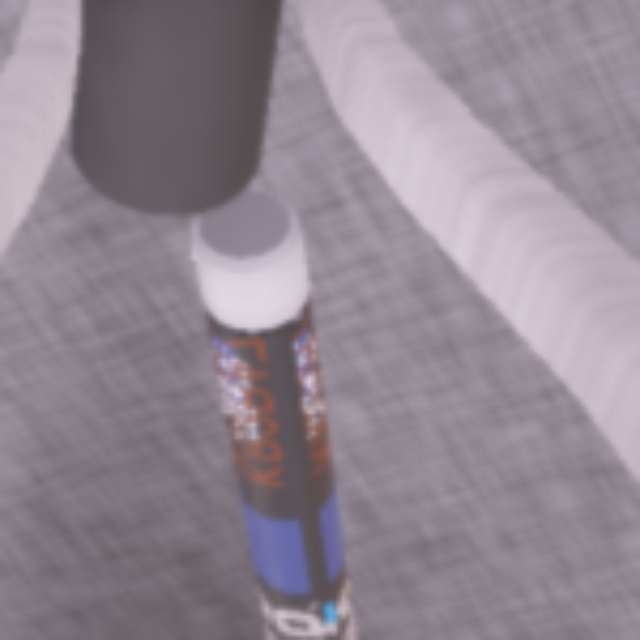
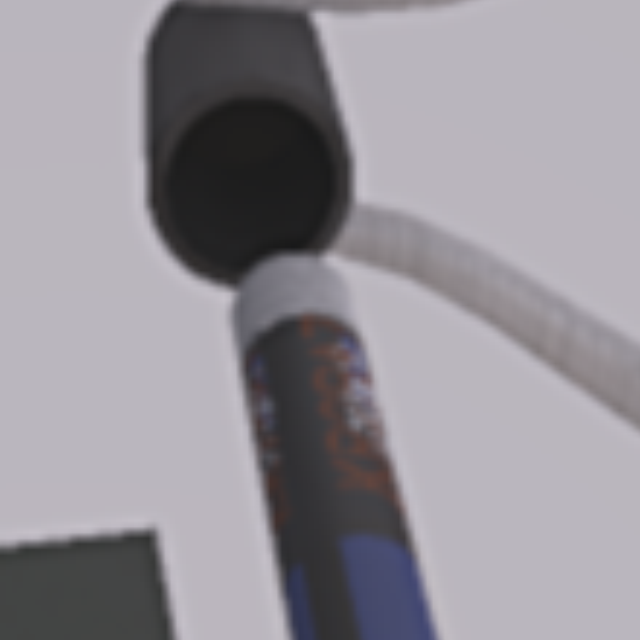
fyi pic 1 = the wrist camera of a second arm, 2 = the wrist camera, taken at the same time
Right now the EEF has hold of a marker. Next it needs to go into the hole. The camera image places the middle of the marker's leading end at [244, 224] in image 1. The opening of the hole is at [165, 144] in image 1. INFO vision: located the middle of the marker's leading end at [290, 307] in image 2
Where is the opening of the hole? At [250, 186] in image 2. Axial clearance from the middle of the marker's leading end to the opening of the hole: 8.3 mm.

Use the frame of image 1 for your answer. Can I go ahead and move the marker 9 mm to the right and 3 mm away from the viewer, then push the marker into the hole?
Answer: No. That move goes the wrong way. Tilt the marker's back end 11° to the left and 2° away from the viewer, pivoting on its leading end. Move the marker 9 mm to the left and 3 mm away from the viewer. Then slide it straight in.
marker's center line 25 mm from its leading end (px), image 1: [268, 372]
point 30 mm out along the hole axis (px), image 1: [151, 315]
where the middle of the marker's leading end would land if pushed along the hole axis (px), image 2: [285, 278]
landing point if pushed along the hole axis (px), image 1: [251, 173]
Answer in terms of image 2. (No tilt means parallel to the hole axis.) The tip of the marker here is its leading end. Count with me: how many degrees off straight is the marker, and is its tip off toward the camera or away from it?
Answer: 12 degrees, toward the camera.
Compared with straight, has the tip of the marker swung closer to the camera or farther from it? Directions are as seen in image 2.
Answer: closer
